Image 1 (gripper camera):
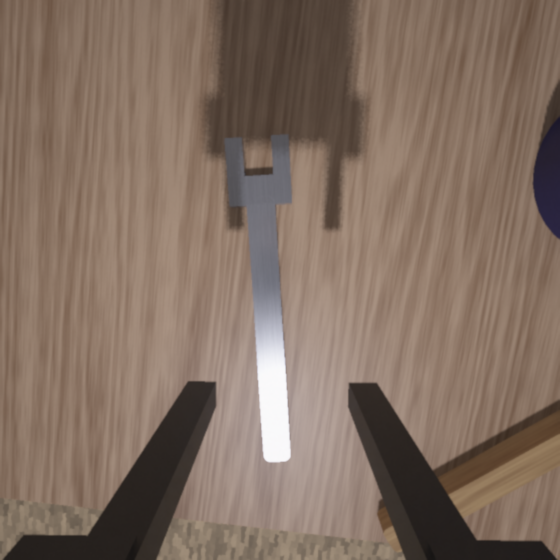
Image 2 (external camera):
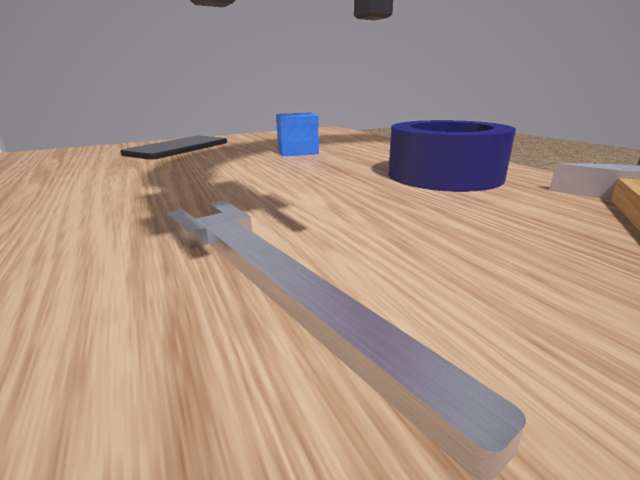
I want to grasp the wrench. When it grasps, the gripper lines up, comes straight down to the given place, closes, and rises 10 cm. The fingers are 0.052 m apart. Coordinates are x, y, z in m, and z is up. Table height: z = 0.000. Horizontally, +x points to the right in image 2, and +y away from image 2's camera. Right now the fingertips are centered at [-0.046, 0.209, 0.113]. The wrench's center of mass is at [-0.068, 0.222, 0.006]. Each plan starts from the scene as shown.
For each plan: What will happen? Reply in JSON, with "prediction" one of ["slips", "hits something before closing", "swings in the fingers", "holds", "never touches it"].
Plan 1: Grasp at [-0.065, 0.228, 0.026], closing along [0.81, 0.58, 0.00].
{"prediction": "never touches it"}
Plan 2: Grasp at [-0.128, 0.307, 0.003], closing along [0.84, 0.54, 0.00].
{"prediction": "swings in the fingers"}
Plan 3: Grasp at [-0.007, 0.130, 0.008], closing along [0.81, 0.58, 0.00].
{"prediction": "swings in the fingers"}
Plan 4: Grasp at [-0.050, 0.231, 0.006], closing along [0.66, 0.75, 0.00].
{"prediction": "hits something before closing"}
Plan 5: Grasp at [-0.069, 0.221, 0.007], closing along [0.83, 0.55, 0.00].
{"prediction": "holds"}
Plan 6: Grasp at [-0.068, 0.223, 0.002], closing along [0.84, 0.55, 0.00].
{"prediction": "holds"}
